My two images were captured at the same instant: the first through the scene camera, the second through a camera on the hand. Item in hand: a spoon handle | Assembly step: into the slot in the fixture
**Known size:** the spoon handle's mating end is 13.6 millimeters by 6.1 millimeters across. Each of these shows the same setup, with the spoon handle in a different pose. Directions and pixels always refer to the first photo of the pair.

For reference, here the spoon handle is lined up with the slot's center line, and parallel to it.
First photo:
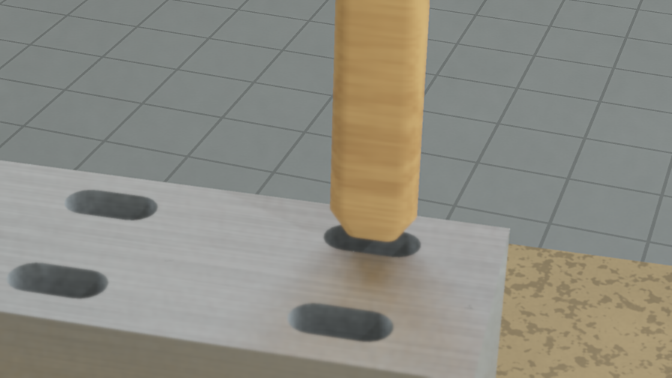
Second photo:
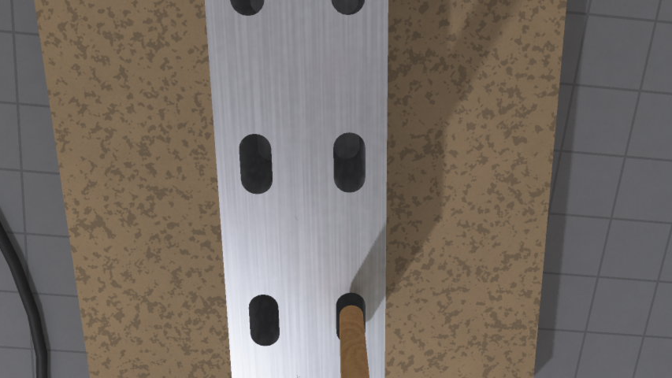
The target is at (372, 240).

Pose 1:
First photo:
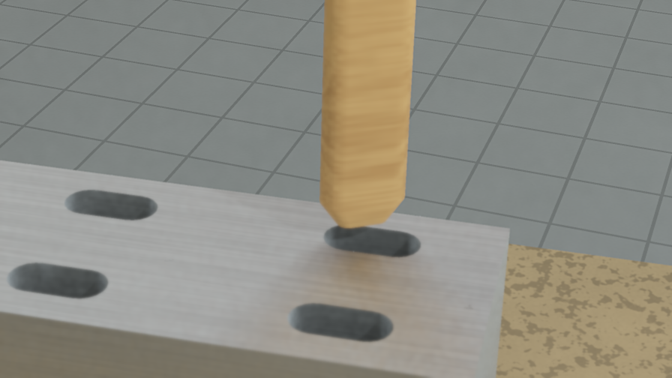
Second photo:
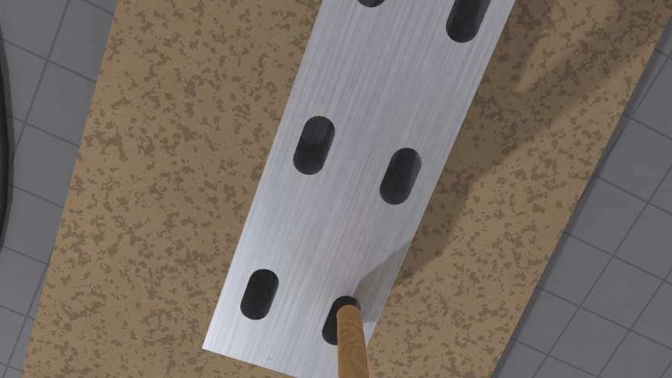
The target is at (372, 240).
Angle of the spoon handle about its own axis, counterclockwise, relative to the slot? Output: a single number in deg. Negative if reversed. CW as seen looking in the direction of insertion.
30
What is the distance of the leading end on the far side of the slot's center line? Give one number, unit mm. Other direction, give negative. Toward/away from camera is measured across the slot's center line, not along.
2.2
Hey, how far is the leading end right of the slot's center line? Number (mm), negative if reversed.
-1.8
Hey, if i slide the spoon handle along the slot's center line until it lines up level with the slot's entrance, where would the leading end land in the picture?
(360, 232)

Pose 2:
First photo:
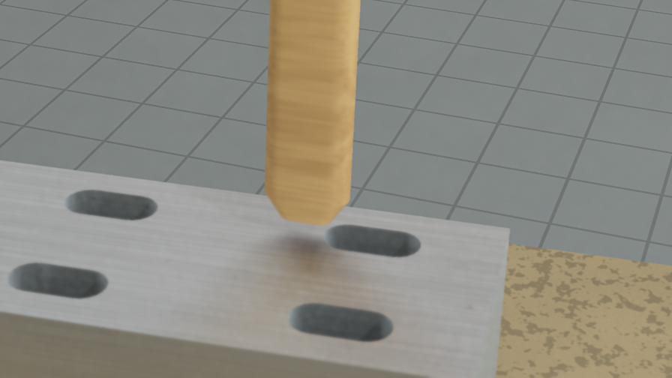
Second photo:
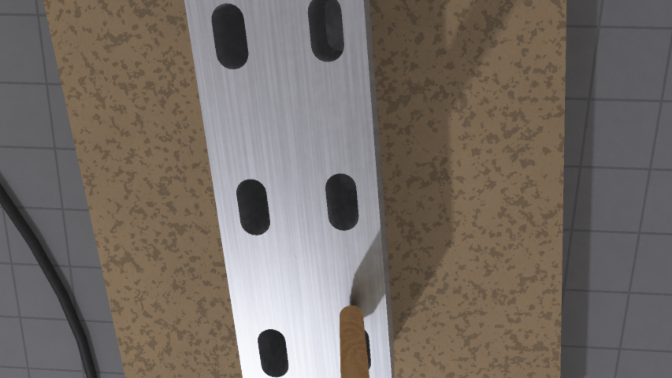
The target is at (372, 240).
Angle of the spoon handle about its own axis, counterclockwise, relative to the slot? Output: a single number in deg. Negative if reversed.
-4
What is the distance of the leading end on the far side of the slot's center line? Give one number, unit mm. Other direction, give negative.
1.8
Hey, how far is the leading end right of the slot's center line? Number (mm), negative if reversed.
-10.4
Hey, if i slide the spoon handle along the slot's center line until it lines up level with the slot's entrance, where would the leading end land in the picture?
(305, 232)
